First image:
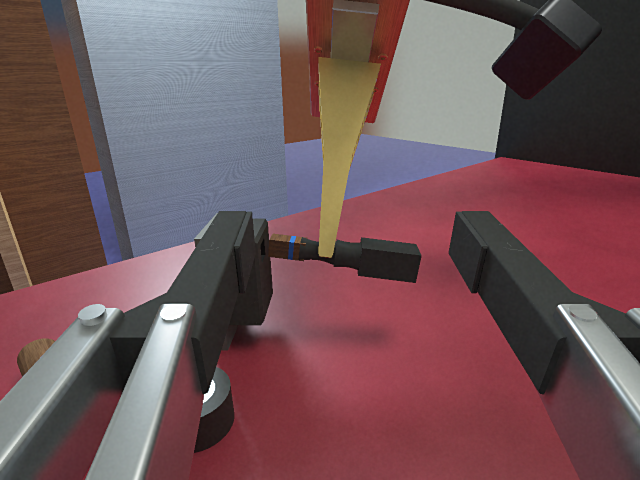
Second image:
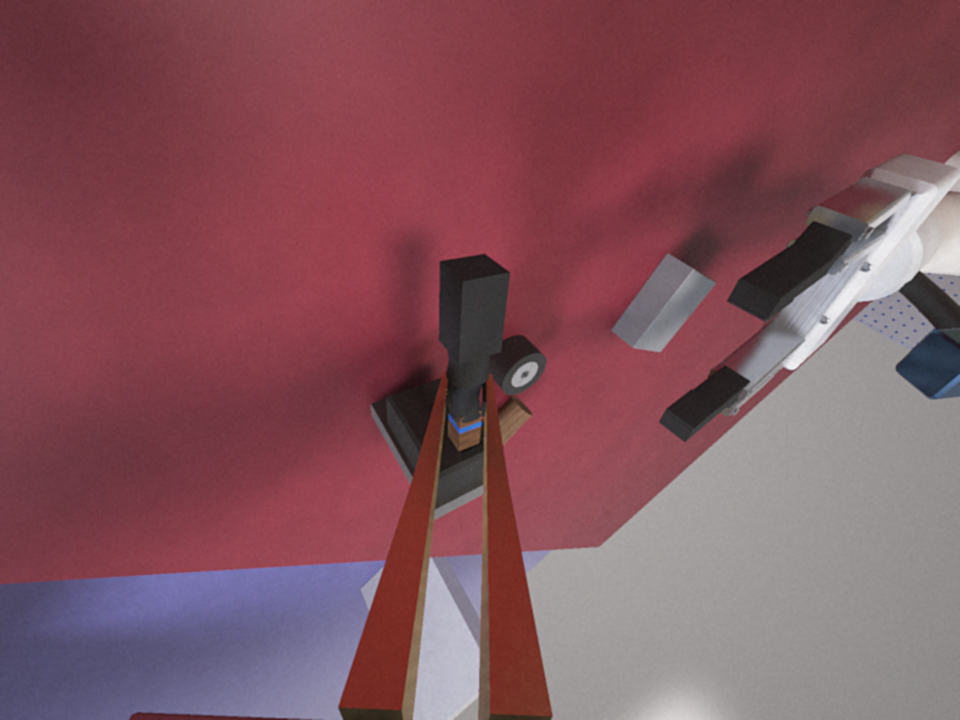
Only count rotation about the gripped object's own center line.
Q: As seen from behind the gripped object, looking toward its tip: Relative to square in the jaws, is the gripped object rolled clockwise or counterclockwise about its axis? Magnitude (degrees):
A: 30.9 degrees counterclockwise

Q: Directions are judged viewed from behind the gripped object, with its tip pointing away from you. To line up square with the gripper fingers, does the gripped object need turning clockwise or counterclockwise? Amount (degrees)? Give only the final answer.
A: 30.9 degrees clockwise

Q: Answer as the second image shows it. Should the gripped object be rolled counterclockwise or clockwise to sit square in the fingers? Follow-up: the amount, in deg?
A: 30.9 degrees clockwise
